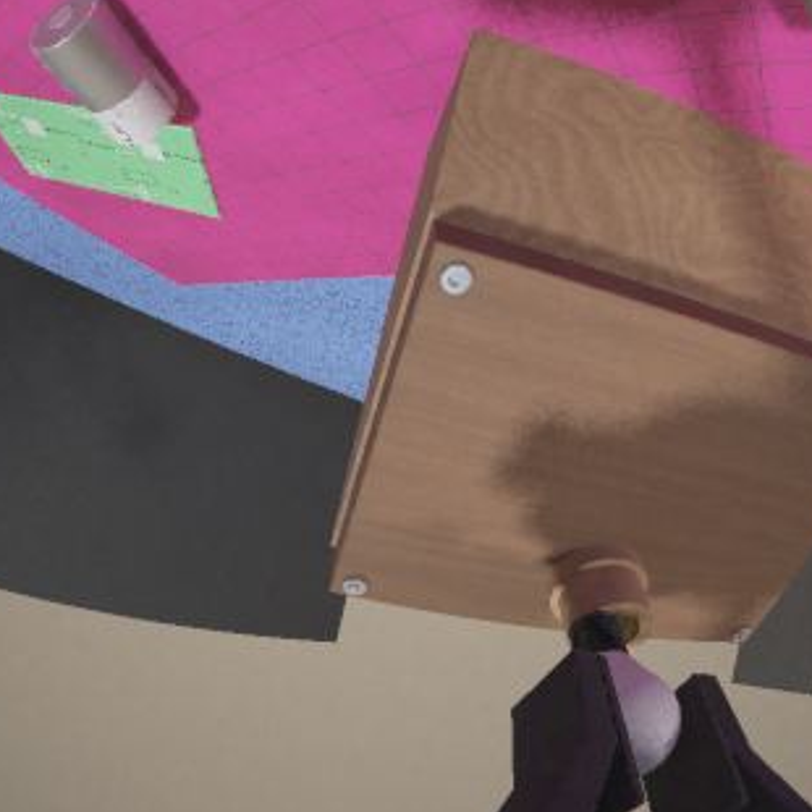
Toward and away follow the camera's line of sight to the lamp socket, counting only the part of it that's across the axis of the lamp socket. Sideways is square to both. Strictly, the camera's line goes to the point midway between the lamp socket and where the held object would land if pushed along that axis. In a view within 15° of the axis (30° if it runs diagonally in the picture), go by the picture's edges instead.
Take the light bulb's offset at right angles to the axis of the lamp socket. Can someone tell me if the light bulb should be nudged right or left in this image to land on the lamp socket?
It should be nudged right.

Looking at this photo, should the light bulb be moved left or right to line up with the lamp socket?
It should be moved right.

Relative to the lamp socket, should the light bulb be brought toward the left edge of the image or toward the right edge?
It should be brought toward the right edge.

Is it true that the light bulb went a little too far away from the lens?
No

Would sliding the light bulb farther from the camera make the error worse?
No

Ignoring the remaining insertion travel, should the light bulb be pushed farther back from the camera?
Yes.
